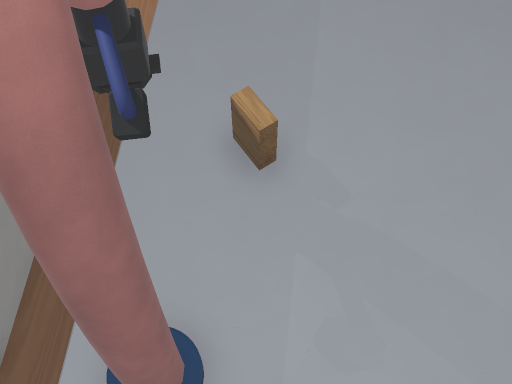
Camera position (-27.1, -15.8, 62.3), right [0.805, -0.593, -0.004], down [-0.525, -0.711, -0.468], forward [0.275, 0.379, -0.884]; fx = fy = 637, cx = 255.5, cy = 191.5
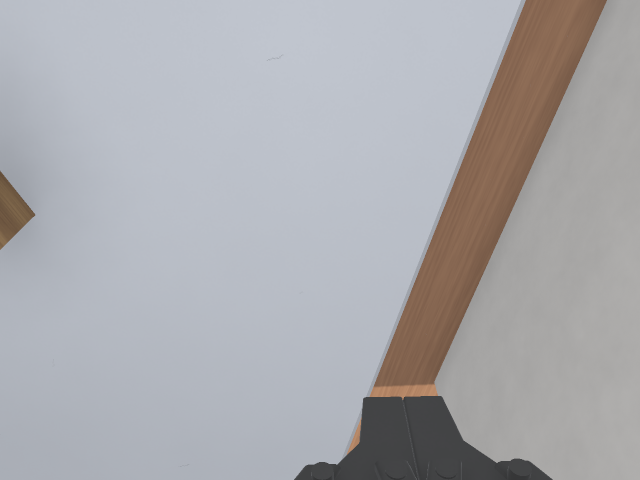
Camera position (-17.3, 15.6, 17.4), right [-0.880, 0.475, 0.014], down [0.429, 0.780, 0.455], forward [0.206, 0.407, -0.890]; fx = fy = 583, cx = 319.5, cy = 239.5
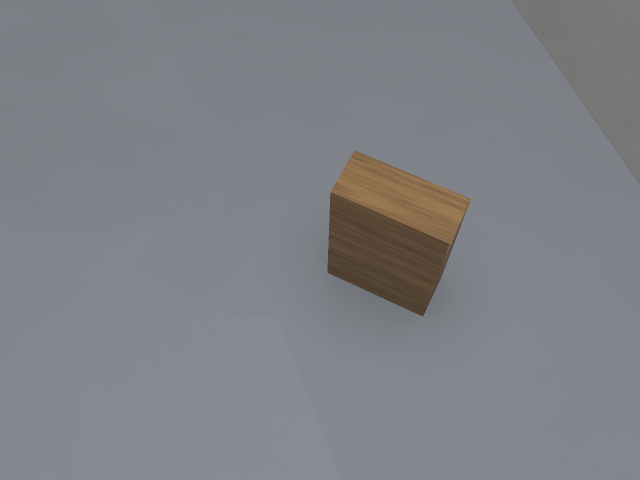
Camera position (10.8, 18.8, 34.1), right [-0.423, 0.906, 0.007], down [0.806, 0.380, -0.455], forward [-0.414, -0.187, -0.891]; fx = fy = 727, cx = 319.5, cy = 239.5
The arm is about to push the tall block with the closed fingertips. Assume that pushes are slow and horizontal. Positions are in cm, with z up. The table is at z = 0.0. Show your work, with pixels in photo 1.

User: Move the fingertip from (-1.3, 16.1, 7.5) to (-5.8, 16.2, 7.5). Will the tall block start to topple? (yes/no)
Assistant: Center of mass: (254, 129)
Path: (275, 92) to (240, 112)
The push is 7.5 cm up, and the edge of the base is 1.2 cm past the center of mass.
Tipping takes table friction over about 0.2, and most tables have more.
Answer: yes
